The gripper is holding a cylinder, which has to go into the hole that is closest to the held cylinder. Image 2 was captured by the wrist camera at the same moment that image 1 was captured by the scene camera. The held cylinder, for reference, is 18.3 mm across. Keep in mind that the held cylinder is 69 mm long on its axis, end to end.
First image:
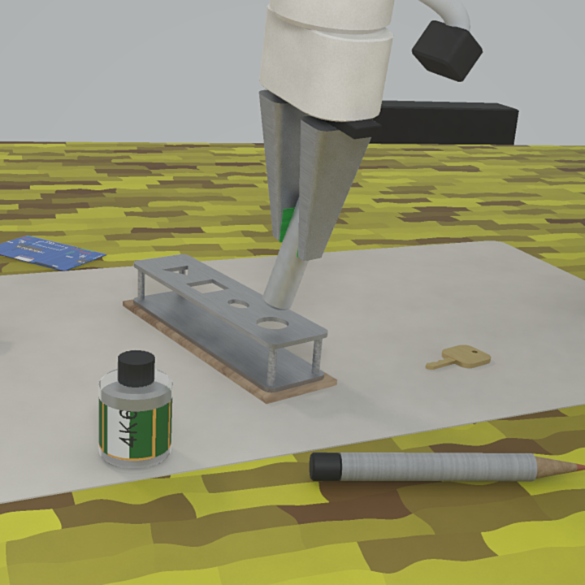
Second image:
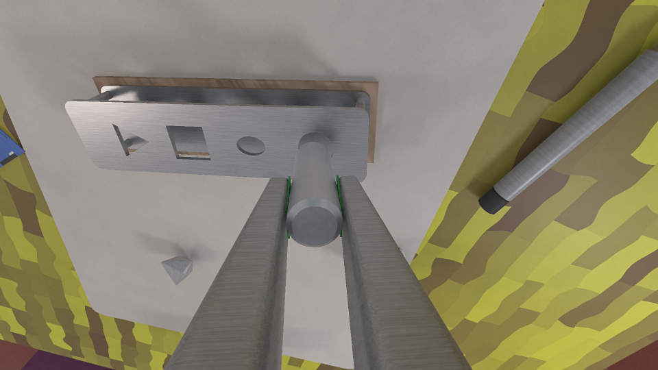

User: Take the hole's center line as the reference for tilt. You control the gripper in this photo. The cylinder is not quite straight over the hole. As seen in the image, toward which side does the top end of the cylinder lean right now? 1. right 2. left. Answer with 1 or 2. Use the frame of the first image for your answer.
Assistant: 1
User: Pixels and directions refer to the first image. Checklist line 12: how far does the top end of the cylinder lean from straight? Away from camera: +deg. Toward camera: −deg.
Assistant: -1.9°
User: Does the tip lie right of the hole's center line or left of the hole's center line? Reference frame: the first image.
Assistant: Right
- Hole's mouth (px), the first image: (272, 322)
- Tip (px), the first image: (275, 304)
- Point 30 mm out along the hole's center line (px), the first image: (275, 275)
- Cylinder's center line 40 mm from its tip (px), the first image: (298, 245)
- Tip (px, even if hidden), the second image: (313, 157)
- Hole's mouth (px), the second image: (315, 148)
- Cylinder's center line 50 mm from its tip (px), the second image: (314, 200)
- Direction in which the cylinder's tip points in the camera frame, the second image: [-0.07, -0.39, 0.92]
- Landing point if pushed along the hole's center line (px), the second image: (316, 147)
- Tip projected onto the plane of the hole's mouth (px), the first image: (274, 323)
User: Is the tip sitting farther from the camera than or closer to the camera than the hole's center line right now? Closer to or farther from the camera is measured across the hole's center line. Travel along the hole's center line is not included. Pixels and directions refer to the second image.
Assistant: Closer
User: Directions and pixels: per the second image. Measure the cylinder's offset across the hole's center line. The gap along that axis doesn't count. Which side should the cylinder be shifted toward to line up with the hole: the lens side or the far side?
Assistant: the far side
